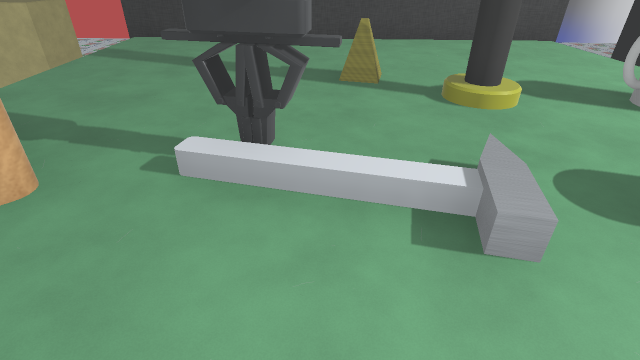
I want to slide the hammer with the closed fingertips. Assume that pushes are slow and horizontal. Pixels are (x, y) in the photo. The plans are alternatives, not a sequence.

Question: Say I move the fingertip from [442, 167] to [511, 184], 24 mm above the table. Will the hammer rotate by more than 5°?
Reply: No

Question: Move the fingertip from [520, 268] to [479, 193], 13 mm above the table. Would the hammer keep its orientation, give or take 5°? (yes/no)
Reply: yes

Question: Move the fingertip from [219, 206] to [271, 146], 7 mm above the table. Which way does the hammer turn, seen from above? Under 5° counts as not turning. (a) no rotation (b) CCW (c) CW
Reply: c

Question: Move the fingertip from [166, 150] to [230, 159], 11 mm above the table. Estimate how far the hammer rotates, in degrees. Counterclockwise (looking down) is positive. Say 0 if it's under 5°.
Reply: 0

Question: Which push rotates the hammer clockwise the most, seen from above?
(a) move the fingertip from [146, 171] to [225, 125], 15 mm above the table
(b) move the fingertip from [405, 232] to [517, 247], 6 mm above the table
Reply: (a)

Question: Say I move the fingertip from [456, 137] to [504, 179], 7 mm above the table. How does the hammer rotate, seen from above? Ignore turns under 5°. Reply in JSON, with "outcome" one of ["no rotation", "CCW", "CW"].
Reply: {"outcome": "CW"}

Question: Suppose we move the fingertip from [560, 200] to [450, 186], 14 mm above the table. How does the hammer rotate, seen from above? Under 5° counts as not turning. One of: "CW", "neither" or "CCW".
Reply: neither

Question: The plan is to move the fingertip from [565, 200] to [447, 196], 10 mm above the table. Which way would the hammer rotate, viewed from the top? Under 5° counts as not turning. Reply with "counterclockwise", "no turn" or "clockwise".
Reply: no turn
